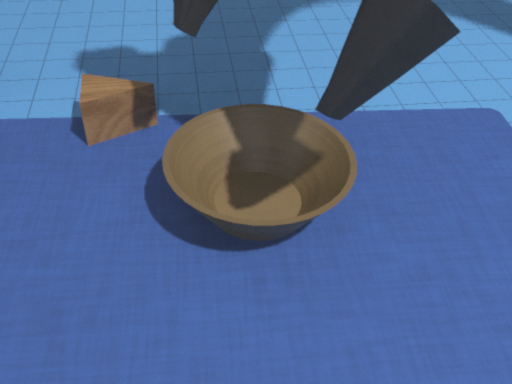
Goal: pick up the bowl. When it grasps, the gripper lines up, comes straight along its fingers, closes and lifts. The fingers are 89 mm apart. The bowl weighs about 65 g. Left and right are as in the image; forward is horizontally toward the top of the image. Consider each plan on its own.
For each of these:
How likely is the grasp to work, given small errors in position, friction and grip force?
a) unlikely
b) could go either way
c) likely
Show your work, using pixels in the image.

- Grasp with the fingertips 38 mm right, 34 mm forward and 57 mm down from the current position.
Open fingertips: [259, 98] and [374, 169]
Their height above the table: 35 mm
Way in: clear.
The fingers overlap it by 4 mm from their tips.
They meet a corner or a slope.
That's too steep for friction to hold.
Answer: a

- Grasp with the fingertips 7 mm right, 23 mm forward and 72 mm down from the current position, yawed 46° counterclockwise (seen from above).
Open fingertips: [180, 159] and [336, 166]
Their height above the table: 20 mm
Way in: a finger hits the bowl at [338, 132].
Answer: a
